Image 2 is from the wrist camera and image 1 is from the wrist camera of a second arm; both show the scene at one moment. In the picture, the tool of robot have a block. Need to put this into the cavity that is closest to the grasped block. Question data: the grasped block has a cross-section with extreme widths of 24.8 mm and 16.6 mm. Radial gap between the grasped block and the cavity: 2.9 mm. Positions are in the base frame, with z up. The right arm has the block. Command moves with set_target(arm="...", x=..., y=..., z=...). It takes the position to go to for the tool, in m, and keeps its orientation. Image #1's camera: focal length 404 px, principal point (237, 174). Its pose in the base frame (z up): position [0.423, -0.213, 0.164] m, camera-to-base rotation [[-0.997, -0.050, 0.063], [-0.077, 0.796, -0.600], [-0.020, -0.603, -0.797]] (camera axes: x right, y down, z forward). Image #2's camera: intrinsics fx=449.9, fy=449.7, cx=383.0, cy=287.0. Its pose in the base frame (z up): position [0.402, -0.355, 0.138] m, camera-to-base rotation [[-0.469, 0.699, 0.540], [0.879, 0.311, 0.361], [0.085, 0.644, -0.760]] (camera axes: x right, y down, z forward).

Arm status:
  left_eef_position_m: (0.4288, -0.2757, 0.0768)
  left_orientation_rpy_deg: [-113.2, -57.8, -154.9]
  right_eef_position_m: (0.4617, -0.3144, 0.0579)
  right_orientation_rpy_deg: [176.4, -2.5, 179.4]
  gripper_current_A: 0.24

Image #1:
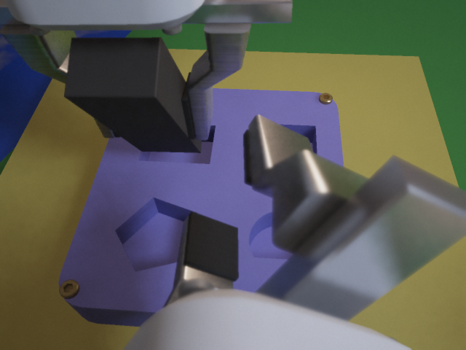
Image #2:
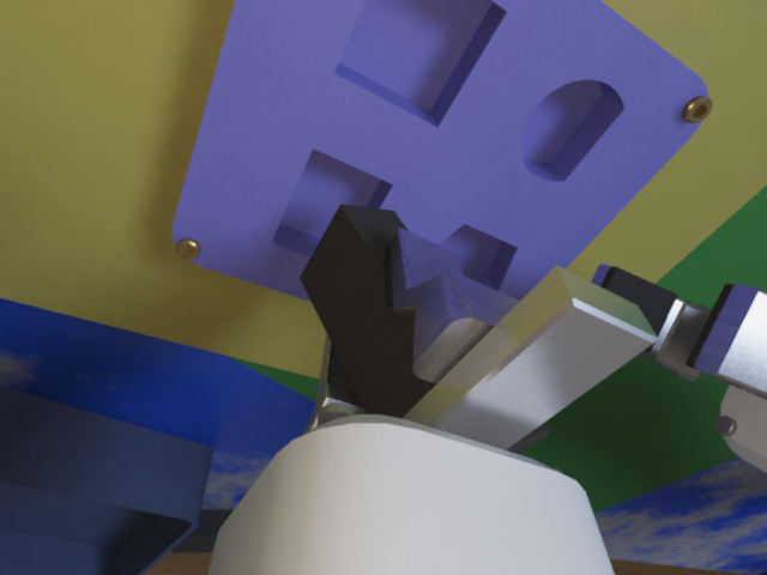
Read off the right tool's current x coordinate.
0.4617

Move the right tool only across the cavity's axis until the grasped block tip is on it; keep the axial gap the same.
set_target(arm="right", x=0.4616, y=-0.3188, z=0.0579)

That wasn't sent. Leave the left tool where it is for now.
set_target(arm="left", x=0.4288, y=-0.2757, z=0.0768)
